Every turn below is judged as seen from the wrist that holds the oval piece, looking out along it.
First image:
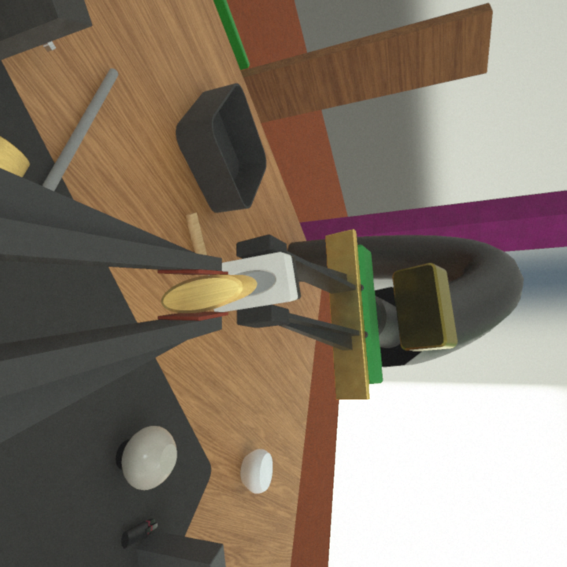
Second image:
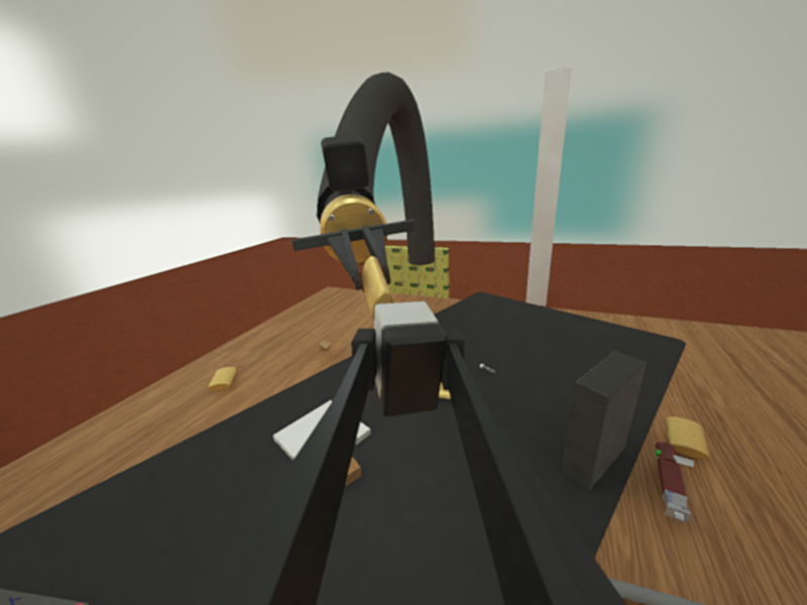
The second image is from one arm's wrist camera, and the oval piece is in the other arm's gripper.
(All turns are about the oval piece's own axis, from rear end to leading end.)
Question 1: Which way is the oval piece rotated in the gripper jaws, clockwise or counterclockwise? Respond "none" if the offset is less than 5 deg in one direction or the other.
Counterclockwise
